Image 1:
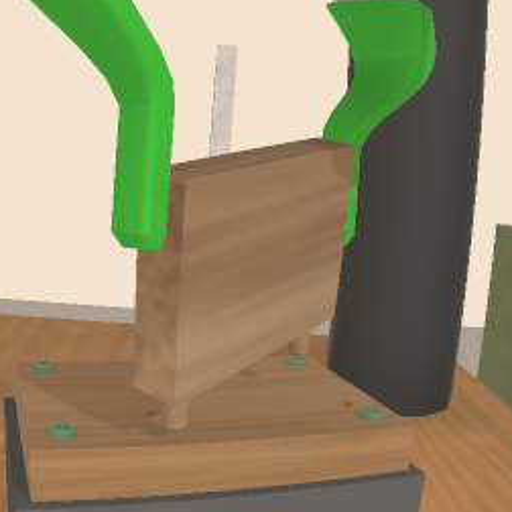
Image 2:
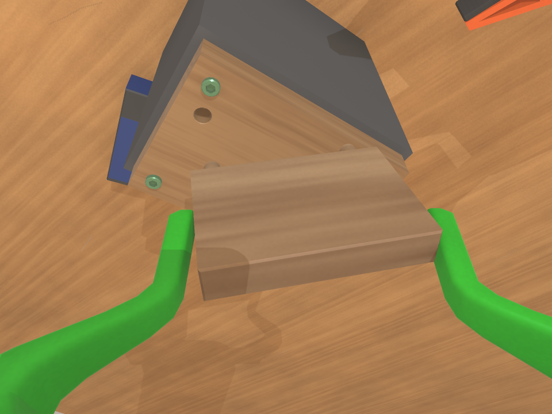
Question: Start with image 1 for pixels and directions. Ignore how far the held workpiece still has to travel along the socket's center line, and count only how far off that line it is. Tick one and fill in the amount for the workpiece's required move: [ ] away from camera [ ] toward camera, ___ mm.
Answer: Away from camera, 3.8 mm
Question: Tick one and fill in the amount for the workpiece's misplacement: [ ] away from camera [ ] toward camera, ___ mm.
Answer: Toward camera, 3.8 mm
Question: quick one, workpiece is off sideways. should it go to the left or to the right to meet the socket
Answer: to the right
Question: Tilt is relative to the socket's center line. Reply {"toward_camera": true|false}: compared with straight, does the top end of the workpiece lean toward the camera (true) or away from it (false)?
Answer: {"toward_camera": true}
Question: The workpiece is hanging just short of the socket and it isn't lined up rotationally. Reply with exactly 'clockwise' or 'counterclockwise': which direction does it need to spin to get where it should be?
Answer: clockwise
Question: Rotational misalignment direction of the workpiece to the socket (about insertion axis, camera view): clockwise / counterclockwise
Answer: counterclockwise
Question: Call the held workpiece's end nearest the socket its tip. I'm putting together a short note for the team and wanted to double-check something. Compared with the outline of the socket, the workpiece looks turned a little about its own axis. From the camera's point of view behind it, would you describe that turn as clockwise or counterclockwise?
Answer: Counterclockwise
